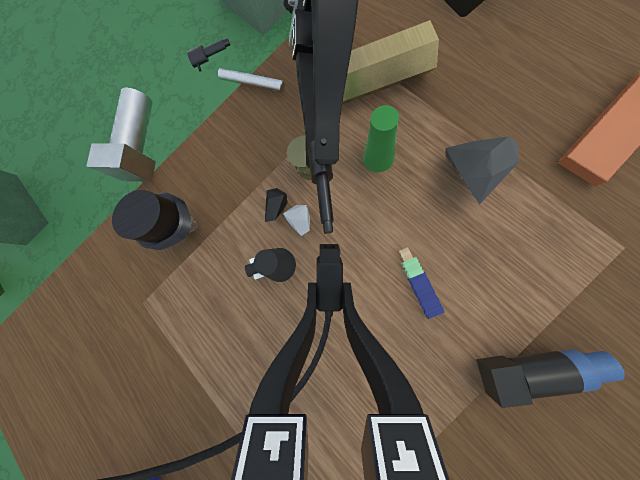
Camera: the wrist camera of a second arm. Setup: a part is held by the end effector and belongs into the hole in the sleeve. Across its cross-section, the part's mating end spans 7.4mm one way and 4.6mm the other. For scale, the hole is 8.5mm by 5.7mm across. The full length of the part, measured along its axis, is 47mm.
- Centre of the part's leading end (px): (328, 232)
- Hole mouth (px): (329, 246)
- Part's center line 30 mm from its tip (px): (322, 178)
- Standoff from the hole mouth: 6.5 mm
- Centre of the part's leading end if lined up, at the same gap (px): (329, 234)
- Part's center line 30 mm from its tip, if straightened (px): (328, 173)
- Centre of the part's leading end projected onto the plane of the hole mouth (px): (328, 244)
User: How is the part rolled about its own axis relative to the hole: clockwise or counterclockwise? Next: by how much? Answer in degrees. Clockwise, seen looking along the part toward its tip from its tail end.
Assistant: Hard to tell from this view: probably between 3° clockwise and 31° counterclockwise. I'd look again from closer, or from another side.
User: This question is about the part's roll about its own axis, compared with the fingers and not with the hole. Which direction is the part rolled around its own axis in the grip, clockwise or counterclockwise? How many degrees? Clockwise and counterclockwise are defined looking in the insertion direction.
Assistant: Hard to tell from this view: probably between 22° clockwise and 11° counterclockwise. I'd look again from closer, or from another side.
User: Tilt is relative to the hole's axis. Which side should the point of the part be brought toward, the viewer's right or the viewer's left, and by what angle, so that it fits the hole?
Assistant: The viewer's left, 7°
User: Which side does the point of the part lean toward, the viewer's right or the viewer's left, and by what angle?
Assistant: The viewer's right, 7°
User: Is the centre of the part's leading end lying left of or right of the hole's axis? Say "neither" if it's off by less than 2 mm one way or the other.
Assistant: neither
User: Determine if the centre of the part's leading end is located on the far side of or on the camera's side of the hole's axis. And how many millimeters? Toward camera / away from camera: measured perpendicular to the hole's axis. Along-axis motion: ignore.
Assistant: Hard to tell from this view: somewhere between 0.0 mm and 11.0 mm to the far side. I'd look again from closer, or from another side.
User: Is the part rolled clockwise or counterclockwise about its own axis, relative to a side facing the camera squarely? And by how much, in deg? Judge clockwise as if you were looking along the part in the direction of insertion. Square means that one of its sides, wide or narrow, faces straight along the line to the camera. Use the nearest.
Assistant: Can't tell exactly from this view: probably between 1° counterclockwise and 34° counterclockwise. A closer look or another angle would help.
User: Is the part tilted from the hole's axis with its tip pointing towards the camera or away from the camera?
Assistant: Towards
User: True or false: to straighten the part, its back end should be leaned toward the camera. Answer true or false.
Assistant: true
